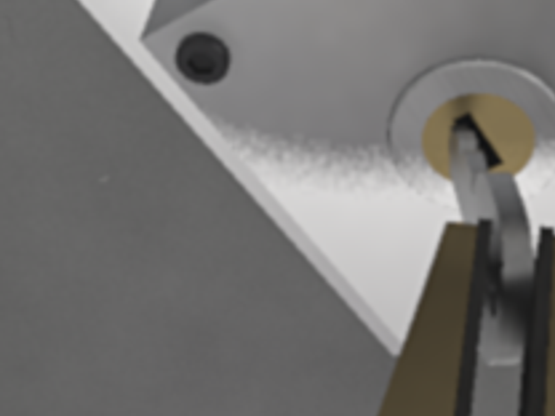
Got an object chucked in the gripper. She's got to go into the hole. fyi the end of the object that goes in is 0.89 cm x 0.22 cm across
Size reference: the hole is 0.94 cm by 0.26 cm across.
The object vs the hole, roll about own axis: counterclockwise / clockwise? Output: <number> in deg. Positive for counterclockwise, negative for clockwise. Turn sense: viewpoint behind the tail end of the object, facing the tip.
-35

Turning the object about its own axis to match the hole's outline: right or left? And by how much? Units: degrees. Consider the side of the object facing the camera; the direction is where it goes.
35° left

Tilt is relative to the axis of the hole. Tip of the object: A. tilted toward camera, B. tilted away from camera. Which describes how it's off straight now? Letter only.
B

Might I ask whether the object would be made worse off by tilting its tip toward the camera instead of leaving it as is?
No

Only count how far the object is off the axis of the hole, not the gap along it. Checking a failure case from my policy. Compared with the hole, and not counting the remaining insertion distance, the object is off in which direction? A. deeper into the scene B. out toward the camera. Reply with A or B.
B

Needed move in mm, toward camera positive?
-1.5 mm

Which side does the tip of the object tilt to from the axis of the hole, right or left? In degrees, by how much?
8° left

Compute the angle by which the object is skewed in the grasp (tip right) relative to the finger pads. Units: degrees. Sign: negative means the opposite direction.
-13

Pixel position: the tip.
(457, 134)

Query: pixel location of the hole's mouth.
(478, 141)

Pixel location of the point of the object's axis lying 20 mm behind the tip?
(483, 220)

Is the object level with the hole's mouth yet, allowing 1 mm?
Yes

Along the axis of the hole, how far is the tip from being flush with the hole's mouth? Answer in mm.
0.4 mm

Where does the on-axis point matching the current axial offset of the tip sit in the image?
(478, 143)
